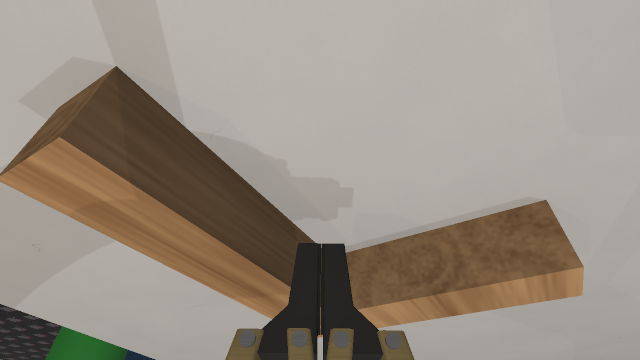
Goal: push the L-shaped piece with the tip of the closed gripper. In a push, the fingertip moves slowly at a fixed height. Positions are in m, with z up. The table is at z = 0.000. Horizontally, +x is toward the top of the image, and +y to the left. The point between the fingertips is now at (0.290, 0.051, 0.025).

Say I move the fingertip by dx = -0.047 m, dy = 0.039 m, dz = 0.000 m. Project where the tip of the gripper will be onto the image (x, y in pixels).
(242, 302)

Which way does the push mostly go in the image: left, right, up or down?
left

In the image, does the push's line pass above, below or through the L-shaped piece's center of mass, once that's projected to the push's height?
Above it

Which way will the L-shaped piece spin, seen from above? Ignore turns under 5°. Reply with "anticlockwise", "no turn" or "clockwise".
anticlockwise

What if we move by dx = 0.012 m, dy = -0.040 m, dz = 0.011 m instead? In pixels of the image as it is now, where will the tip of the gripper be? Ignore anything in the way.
(439, 271)

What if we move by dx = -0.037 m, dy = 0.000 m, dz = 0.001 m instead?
(320, 298)

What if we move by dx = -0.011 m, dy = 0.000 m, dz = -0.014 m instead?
(322, 240)
